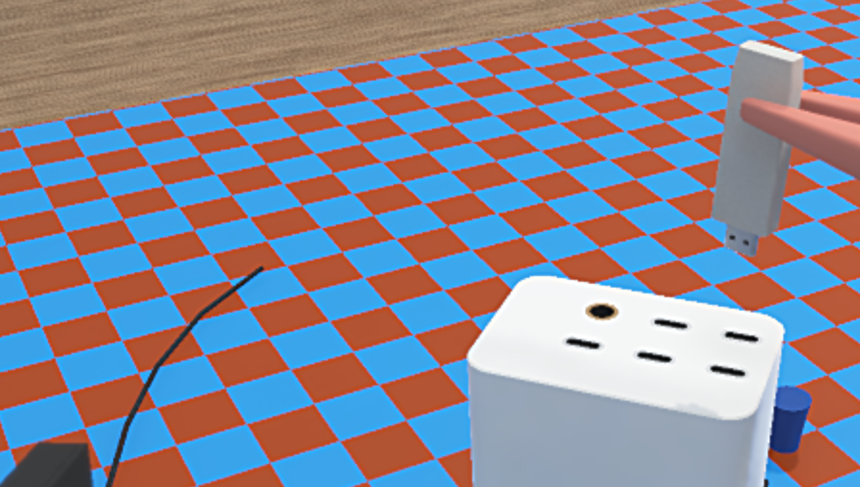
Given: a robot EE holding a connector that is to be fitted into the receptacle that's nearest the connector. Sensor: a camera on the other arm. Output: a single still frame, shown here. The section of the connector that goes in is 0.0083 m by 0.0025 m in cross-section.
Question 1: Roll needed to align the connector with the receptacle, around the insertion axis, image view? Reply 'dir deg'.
ccw 17.4

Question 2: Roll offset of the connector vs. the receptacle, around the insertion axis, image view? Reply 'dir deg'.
cw 17.4

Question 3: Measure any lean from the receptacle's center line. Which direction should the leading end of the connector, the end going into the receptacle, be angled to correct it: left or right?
right

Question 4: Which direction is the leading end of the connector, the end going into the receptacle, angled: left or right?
left
